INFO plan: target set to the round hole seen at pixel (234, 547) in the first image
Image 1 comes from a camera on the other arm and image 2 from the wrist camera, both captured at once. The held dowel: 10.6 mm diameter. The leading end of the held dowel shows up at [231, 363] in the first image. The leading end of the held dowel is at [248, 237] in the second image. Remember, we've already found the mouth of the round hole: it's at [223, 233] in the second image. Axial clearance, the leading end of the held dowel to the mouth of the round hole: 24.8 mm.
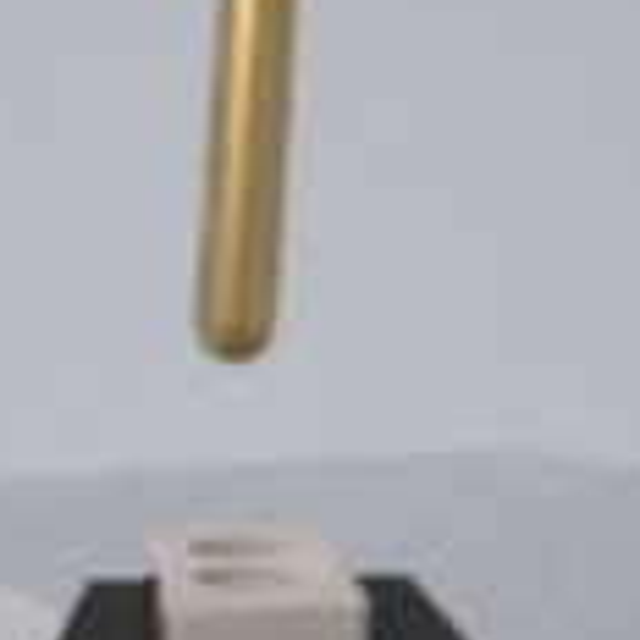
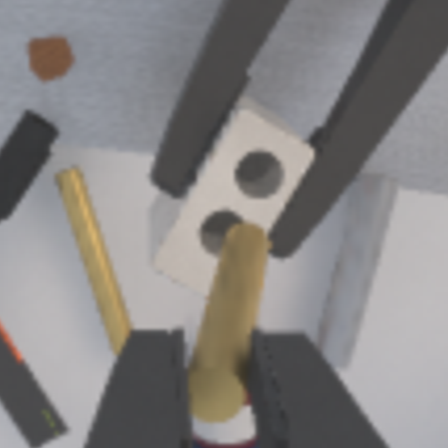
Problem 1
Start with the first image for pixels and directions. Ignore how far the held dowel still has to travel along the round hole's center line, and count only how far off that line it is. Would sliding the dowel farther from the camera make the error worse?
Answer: No
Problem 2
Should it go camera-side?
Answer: No.
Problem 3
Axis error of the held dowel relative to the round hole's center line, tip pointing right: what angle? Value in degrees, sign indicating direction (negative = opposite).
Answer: -5
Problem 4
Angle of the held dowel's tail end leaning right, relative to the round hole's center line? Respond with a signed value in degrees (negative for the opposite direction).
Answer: +5
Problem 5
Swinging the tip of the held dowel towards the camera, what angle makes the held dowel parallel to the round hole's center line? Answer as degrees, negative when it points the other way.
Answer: -10
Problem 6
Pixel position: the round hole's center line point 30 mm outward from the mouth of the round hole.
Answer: [233, 321]
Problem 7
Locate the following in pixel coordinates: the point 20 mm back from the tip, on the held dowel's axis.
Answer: [243, 209]
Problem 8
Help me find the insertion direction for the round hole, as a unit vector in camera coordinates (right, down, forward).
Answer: [0.02, 0.98, 0.19]
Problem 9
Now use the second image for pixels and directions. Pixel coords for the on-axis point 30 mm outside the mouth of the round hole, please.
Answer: [233, 265]
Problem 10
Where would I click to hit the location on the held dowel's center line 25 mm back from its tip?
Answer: [239, 276]
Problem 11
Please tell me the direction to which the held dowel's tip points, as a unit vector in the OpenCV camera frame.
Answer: [0.15, -0.40, 0.90]
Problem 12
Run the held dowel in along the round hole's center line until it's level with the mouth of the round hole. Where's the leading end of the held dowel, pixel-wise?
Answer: [239, 213]
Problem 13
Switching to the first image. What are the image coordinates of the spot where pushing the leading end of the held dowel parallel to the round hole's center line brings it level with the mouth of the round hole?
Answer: [233, 557]
